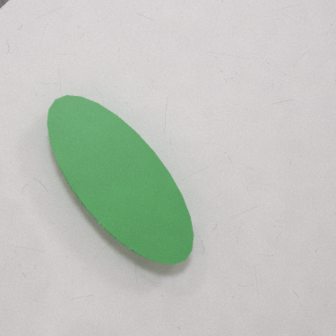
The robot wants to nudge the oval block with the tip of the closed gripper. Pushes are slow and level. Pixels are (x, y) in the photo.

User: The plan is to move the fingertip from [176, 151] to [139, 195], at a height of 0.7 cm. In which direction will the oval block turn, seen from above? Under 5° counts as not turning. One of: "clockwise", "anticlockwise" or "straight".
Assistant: clockwise
